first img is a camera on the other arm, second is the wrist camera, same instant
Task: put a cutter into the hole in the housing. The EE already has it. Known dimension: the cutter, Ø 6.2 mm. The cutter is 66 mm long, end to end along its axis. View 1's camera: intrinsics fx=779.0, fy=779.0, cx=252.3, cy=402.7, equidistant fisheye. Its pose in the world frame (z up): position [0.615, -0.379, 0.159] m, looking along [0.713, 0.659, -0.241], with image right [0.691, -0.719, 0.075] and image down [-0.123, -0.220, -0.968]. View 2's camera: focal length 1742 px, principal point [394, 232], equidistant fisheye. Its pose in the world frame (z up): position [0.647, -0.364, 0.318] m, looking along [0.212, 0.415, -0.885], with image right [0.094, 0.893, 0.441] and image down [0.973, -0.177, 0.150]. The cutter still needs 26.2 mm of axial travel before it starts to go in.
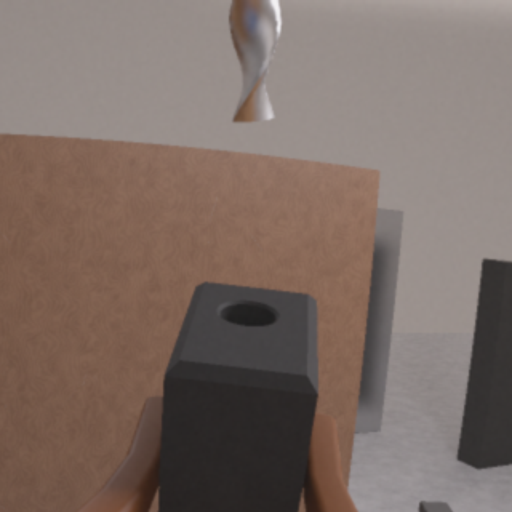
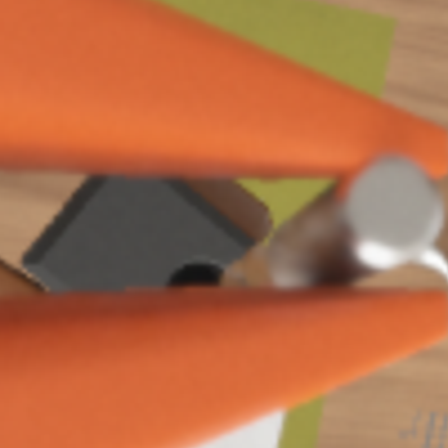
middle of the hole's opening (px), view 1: [248, 313]
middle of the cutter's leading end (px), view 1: [253, 118]
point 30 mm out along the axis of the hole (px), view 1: [272, 91]
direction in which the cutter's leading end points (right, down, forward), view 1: [-0.01, 0.82, 0.57]
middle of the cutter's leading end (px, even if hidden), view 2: [246, 294]
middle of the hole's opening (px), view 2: [200, 297]
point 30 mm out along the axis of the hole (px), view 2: [233, 309]
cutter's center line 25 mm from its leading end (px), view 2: [285, 271]
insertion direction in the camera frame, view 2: [-0.21, 0.00, 0.98]
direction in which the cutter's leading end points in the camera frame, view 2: [-0.20, 0.11, 0.97]
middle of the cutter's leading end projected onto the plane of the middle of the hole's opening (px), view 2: [216, 285]
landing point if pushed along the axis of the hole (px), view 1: [233, 309]
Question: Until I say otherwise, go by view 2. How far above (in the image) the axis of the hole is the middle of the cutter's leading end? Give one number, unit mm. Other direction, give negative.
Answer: 1.3
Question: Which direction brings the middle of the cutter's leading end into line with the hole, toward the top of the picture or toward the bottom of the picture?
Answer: down
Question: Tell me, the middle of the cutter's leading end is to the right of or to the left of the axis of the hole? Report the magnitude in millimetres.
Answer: 1.7 mm right
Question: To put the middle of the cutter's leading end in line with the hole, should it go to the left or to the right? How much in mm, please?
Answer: 1.7 mm left
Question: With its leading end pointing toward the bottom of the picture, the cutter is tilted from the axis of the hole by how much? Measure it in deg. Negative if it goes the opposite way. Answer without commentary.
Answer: 6.2
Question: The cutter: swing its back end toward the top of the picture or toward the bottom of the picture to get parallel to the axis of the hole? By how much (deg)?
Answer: 6.2° down
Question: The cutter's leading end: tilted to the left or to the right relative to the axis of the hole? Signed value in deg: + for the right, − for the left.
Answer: 0.2
